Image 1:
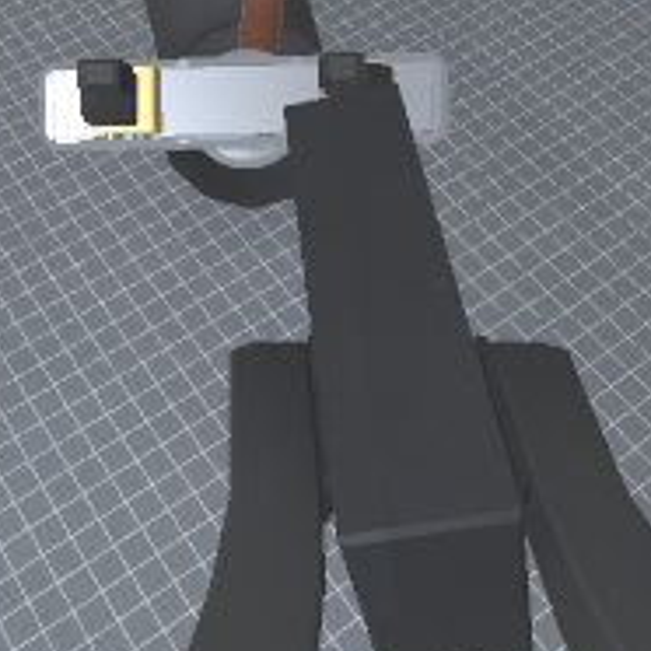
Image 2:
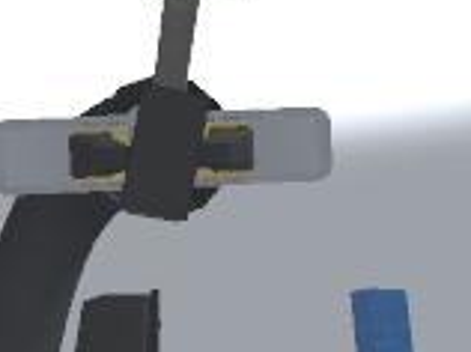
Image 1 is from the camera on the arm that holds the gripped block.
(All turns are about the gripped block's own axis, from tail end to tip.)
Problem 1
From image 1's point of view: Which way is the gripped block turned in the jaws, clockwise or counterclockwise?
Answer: Counterclockwise

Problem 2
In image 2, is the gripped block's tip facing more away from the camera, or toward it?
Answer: Toward
